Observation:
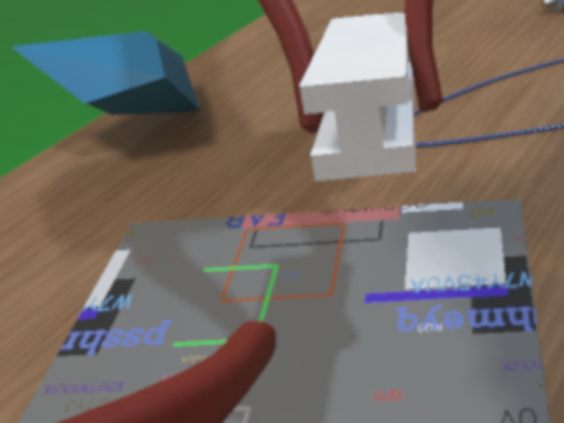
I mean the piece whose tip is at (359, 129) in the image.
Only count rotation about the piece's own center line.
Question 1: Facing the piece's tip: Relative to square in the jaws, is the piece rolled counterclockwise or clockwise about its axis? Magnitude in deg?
clockwise, 5 deg
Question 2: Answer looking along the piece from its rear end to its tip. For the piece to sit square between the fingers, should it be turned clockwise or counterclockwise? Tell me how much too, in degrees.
clockwise, 5 deg
